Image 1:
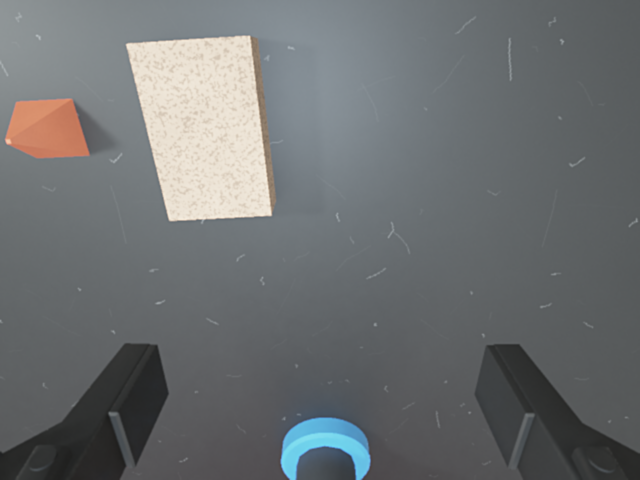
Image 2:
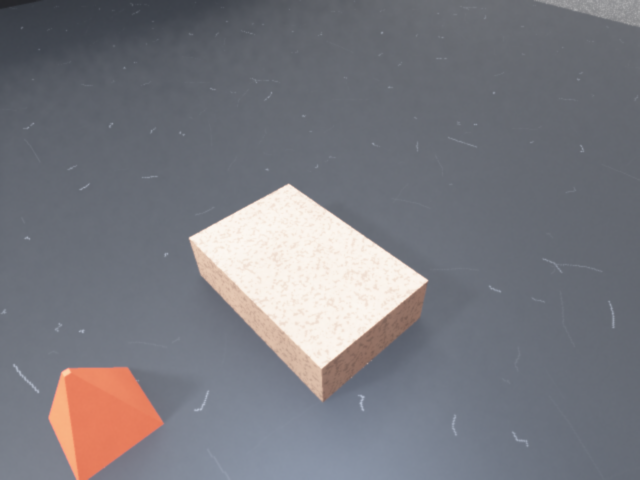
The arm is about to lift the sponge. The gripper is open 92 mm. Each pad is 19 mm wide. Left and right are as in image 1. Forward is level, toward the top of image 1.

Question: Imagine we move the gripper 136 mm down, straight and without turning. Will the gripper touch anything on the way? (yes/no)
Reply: no
